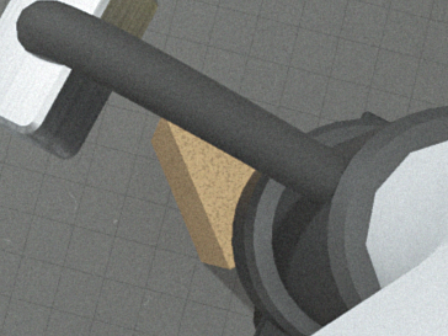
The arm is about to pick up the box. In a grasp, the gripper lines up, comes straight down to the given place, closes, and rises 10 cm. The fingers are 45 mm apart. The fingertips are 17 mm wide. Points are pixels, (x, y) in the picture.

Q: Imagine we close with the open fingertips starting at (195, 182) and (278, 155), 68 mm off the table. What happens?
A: A finger hits the box on the way in.
